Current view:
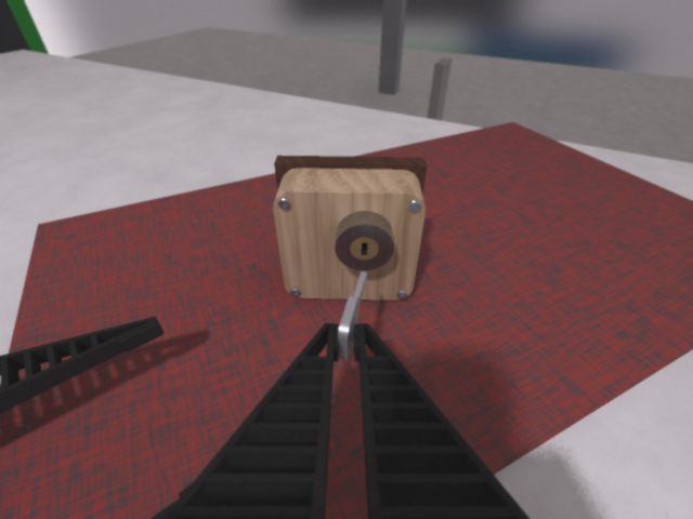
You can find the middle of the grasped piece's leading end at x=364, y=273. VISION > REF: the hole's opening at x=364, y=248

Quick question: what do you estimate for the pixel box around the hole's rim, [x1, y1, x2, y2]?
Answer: [361, 242, 367, 255]
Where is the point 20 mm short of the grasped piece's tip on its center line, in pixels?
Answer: x=354, y=308
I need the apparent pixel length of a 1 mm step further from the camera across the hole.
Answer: 1.7
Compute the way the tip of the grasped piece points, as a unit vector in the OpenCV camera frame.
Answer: [0.23, -0.63, 0.74]
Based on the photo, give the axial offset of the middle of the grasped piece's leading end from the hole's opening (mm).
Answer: 16
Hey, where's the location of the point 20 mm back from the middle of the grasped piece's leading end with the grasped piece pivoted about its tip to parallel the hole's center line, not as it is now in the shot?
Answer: x=365, y=309
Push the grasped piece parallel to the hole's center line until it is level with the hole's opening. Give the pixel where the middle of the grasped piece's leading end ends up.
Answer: x=364, y=249
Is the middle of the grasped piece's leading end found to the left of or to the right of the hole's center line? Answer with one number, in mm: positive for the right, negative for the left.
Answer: 0
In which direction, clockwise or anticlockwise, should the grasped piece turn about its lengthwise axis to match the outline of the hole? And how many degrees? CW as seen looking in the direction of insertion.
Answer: 0°
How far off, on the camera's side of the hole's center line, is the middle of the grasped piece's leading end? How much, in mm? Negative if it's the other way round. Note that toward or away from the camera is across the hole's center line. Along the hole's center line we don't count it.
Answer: 0
